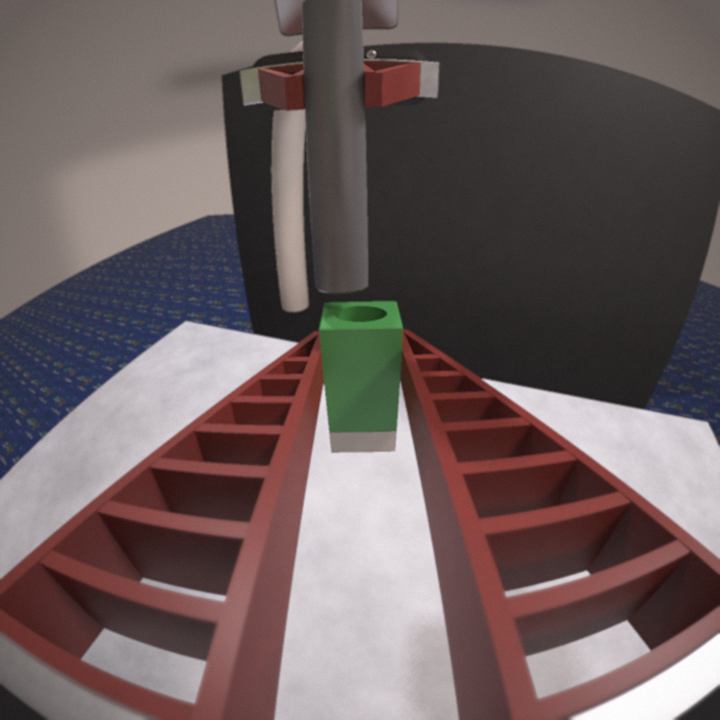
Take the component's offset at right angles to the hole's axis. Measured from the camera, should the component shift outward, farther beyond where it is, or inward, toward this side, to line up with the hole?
Inward
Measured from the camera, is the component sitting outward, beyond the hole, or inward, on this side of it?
Outward
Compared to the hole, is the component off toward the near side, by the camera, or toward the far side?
Toward the far side, 3.2 mm.
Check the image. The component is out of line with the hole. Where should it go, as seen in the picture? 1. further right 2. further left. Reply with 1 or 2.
1
